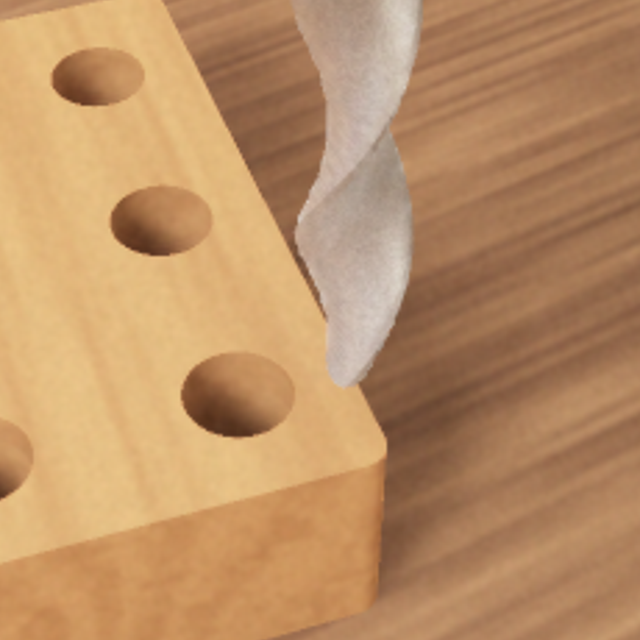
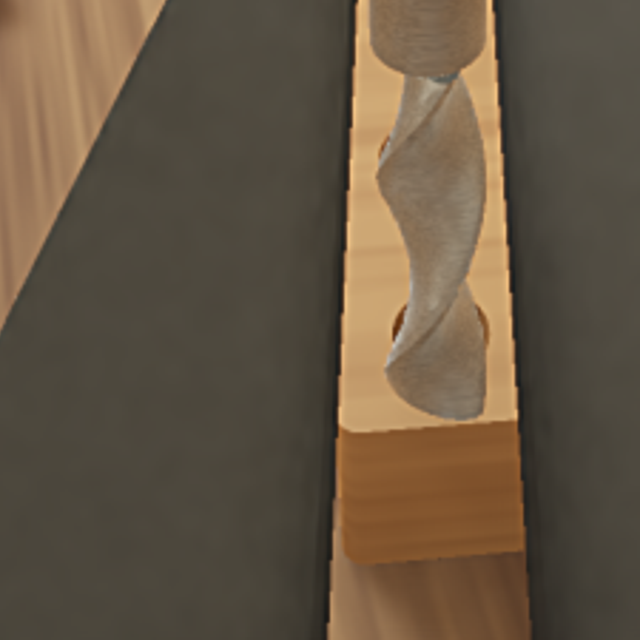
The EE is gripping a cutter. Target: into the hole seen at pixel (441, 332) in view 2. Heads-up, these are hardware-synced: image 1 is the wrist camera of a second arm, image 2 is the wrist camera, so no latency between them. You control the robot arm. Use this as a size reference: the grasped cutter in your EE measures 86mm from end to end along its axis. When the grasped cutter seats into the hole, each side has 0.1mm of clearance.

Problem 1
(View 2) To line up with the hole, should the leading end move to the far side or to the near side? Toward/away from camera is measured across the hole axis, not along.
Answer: far side

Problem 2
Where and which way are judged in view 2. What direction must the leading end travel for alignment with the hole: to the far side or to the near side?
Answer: far side

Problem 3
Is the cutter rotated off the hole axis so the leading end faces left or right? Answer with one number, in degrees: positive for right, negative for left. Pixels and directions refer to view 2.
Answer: 1

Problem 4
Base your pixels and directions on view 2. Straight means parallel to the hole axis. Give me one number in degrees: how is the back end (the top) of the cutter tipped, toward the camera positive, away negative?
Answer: -2°
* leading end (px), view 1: (352, 345)
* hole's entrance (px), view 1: (238, 393)
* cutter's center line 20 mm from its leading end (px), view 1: (354, 193)
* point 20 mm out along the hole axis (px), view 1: (236, 244)
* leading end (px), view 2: (436, 394)
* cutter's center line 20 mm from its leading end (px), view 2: (433, 257)
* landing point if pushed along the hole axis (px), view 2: (436, 423)
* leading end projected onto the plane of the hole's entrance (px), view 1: (350, 378)

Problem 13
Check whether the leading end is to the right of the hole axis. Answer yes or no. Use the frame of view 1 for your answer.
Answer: yes

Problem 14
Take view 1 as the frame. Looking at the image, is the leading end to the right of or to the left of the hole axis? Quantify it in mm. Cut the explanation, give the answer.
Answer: 10.9 mm right
